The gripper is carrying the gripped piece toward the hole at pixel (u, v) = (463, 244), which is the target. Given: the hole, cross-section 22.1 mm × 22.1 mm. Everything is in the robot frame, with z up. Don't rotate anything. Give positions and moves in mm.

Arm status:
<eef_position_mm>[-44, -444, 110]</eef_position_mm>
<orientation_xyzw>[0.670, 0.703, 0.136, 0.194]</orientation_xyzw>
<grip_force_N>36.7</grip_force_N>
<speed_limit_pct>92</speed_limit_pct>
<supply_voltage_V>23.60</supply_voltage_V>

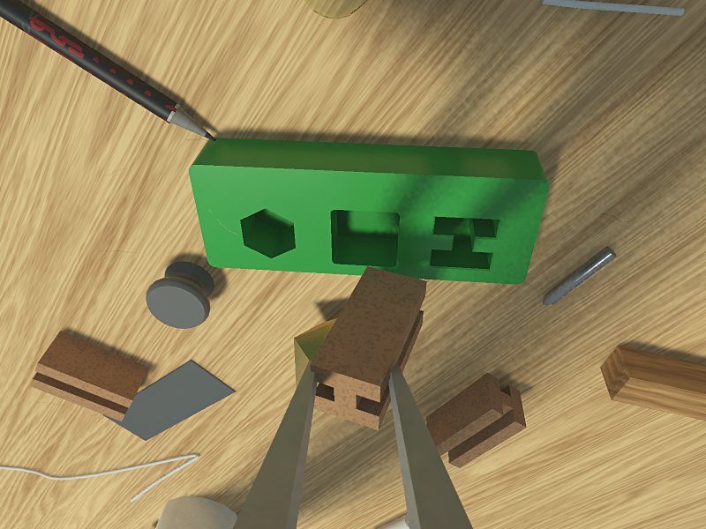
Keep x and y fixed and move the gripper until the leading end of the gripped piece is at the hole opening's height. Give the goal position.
[-44, -444, 96]
